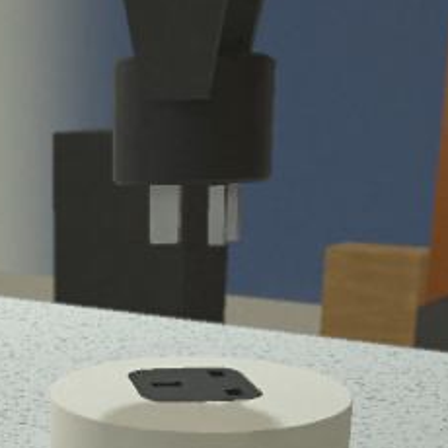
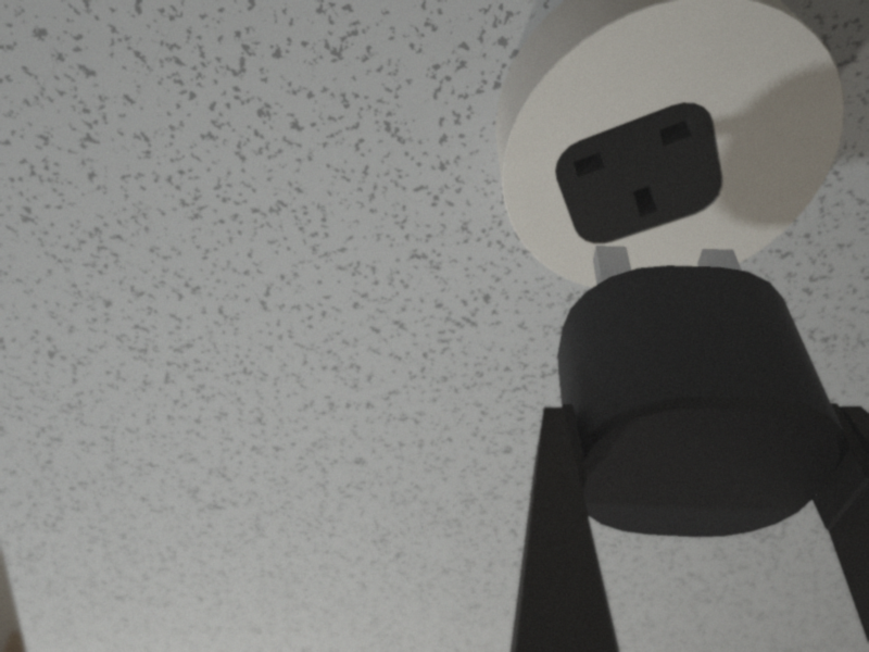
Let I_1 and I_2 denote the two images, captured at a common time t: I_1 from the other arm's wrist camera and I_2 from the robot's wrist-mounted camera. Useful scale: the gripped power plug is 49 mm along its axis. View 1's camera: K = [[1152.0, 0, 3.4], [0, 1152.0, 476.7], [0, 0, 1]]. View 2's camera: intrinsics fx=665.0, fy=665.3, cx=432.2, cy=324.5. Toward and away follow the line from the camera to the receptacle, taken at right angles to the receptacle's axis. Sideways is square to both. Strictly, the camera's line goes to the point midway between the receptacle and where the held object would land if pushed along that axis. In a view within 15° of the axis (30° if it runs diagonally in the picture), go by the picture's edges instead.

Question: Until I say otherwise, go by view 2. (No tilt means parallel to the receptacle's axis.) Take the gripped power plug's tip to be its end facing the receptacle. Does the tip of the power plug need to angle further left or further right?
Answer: Further left

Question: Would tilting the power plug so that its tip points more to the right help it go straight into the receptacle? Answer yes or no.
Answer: no

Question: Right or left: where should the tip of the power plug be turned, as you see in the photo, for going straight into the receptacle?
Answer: left

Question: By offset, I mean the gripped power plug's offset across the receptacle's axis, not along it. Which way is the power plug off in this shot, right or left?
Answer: It's off to the left.

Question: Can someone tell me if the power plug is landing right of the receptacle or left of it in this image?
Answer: It's landing left of it.

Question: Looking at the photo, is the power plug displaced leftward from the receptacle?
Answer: Yes

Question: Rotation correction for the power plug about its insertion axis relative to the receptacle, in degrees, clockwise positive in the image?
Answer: -24

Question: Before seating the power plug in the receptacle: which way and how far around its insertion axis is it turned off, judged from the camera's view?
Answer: clockwise 24°
